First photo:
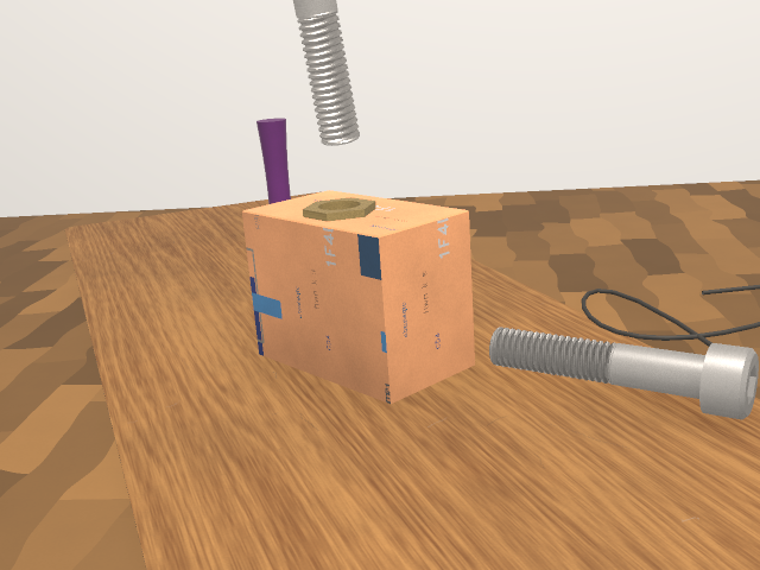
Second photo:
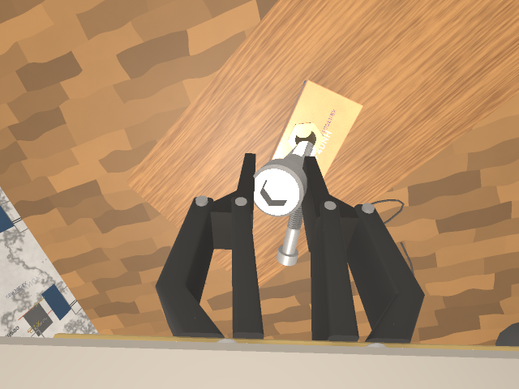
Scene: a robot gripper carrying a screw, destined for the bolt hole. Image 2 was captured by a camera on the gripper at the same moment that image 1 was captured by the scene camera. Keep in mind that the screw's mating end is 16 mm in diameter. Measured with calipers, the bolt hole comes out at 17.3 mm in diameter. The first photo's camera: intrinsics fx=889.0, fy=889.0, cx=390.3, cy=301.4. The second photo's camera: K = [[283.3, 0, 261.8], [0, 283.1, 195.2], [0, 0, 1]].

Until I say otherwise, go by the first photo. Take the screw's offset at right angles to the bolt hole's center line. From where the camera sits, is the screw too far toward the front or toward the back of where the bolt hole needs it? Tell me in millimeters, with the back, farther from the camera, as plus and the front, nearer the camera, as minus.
-2.8 mm

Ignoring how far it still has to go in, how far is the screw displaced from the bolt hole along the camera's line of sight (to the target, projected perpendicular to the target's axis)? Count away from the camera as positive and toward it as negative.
-2.8 mm

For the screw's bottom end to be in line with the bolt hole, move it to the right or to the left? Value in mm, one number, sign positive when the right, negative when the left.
-2.8

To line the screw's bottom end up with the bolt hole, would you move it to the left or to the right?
Left

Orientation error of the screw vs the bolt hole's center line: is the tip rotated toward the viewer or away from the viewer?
Away

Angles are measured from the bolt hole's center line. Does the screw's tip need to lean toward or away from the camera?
It needs to lean toward the camera.

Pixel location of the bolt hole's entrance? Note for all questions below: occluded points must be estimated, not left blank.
(339, 205)

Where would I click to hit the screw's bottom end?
(340, 139)

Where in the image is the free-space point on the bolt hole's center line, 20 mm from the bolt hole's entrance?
(335, 155)

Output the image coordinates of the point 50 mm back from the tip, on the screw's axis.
(316, 7)

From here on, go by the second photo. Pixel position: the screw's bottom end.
(305, 151)

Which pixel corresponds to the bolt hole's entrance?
(305, 139)

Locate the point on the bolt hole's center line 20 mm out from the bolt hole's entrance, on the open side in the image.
(306, 144)

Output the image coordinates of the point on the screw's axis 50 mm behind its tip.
(293, 167)

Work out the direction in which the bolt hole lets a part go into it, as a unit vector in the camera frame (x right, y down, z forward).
[0.10, -0.37, 0.93]

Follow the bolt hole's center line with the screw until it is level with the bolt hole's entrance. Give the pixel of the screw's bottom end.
(303, 144)

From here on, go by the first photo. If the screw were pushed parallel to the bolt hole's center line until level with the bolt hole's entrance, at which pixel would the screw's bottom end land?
(346, 206)

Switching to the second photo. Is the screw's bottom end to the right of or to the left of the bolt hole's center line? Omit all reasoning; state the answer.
Left

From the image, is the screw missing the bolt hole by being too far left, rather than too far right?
Yes

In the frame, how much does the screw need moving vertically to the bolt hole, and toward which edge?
3.8 mm, toward the top edge
